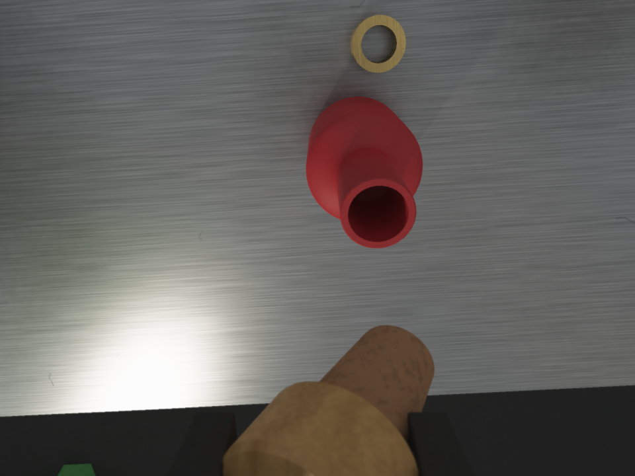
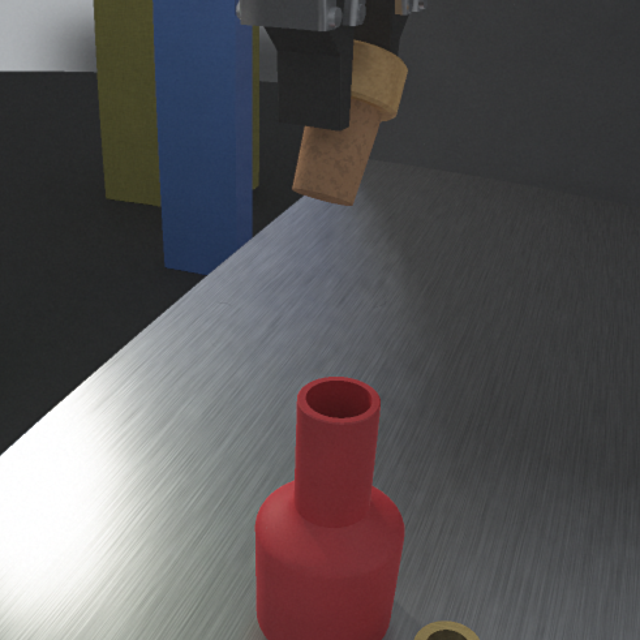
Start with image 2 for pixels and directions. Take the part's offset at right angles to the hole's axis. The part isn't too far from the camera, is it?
Yes, it is.
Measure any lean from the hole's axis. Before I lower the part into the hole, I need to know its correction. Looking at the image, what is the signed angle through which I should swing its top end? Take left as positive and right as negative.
12°
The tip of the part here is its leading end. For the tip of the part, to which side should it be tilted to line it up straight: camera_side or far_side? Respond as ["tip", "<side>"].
["tip", "far_side"]
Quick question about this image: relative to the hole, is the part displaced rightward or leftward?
It's displaced leftward.
